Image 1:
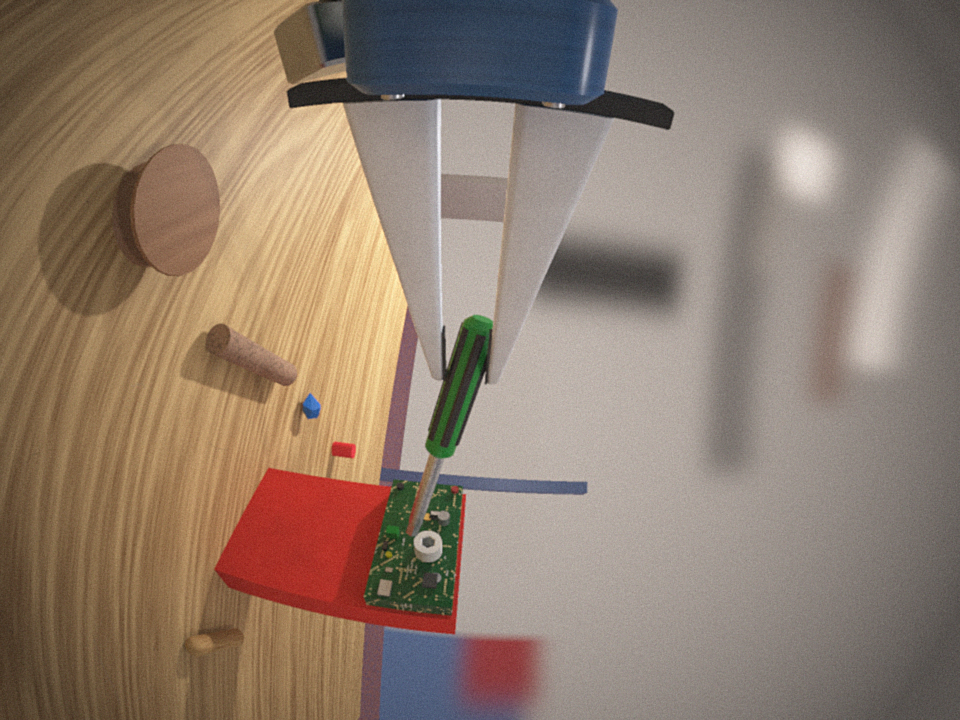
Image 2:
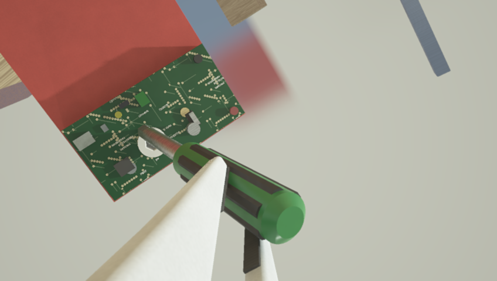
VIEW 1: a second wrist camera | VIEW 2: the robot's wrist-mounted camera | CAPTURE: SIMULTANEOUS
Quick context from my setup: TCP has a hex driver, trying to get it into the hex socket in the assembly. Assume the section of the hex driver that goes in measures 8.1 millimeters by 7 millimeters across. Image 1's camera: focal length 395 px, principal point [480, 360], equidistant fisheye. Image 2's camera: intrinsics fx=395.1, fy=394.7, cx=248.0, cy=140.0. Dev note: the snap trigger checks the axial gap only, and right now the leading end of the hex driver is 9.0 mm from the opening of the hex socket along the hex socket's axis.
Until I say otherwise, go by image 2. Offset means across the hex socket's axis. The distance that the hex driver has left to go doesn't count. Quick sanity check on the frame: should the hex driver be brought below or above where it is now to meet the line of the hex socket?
Below

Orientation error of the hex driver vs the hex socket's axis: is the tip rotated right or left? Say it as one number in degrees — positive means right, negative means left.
-14.8

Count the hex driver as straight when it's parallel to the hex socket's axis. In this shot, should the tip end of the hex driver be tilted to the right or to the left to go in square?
It should be tilted to the right.

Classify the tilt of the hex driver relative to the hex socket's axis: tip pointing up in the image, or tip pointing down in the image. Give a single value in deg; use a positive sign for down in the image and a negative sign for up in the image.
-6.9

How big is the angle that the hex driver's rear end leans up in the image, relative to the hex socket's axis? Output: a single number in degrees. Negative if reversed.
-6.9
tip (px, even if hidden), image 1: [412, 532]
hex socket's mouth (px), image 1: [427, 541]
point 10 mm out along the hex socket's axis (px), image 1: [427, 532]
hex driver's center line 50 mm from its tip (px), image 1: [432, 470]
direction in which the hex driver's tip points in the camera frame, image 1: [-0.31, 0.89, 0.35]
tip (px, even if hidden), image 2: [144, 131]
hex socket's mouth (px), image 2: [152, 142]
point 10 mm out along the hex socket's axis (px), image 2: [153, 144]
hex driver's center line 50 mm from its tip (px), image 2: [176, 151]
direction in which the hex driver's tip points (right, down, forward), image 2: [-0.52, -0.21, 0.83]
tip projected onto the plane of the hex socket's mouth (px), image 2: [143, 130]
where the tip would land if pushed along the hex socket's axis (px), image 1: [412, 540]

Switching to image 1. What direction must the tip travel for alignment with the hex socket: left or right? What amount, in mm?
right, 9.1 mm

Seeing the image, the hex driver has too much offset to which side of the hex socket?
The left

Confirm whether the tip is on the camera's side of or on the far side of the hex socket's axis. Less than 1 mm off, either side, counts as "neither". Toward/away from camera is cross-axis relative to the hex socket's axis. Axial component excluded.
far side
